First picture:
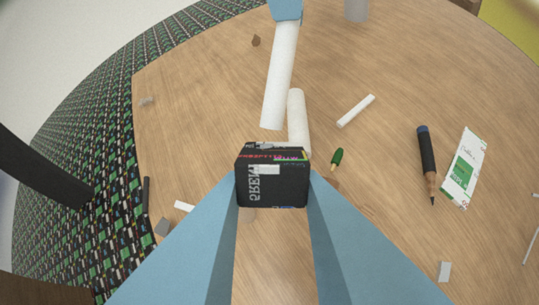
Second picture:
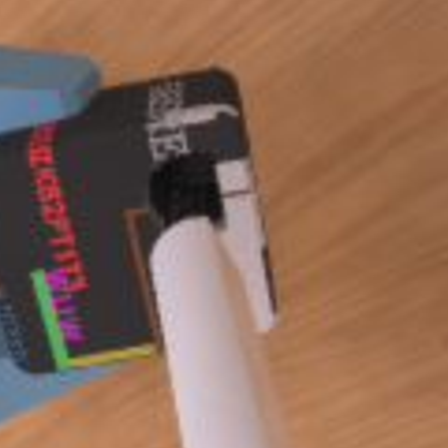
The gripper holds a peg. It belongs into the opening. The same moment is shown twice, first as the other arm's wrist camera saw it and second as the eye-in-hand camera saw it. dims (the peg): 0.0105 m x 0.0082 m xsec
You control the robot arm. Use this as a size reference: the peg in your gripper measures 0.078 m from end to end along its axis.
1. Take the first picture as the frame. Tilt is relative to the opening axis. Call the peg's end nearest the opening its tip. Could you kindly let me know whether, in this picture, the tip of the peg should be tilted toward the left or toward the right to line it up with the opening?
The tip should be tilted toward the right.

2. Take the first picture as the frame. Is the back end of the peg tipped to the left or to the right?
right

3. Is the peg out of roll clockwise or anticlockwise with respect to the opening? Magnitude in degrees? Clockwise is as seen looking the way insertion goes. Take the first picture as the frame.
16.5 deg anticlockwise

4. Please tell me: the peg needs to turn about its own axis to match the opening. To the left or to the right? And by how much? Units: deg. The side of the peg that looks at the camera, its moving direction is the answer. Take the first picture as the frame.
16.5 deg left

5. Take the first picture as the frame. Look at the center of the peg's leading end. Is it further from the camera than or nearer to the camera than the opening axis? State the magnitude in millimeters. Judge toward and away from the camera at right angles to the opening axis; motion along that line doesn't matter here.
0.3 mm nearer

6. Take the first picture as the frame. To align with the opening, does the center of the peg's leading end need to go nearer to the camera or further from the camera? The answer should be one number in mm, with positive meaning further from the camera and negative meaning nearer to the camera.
0.3

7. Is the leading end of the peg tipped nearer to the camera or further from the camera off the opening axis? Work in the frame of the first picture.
nearer
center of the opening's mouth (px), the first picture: [262, 145]
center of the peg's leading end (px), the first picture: [270, 128]
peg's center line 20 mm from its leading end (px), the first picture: [278, 84]
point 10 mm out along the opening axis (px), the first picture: [262, 124]
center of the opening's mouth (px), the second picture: [193, 196]
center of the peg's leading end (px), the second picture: [200, 259]
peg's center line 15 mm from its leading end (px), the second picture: [220, 343]
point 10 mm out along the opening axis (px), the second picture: [194, 233]
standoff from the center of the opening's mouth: 8.2 mm
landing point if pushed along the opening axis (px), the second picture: [199, 228]
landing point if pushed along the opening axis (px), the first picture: [270, 145]

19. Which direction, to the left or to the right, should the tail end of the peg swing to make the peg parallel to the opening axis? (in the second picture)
left

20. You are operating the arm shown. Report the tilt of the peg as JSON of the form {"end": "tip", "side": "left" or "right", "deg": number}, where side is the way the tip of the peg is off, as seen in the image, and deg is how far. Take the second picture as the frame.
{"end": "tip", "side": "left", "deg": 6.7}
